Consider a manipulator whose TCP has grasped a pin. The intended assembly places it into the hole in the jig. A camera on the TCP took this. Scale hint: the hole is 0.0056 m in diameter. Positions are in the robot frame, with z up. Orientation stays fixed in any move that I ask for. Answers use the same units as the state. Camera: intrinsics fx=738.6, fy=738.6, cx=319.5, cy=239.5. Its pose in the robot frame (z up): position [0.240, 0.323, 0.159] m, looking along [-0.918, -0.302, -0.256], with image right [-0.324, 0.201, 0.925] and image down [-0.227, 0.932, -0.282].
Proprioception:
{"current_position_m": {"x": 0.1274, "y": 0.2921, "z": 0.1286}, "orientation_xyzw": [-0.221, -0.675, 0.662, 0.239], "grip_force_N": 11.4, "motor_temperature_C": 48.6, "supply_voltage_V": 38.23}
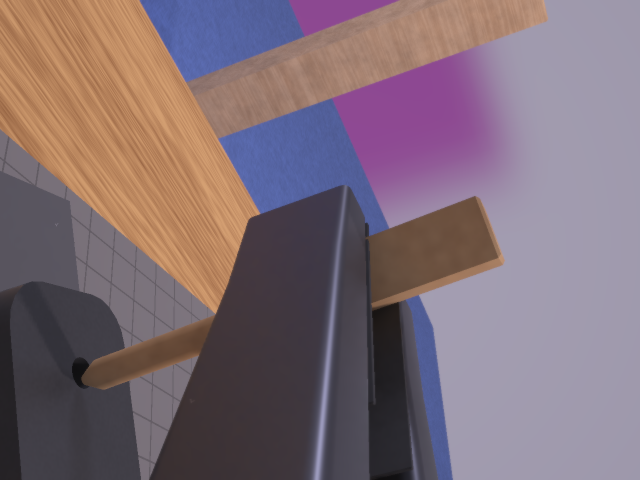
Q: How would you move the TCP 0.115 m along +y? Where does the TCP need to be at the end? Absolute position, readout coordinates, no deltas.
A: {"x": 0.1274, "y": 0.4071, "z": 0.1286}

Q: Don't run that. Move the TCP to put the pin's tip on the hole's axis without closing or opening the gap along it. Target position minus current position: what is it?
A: {"x": -0.0014, "y": -0.0017, "z": 0.0000}
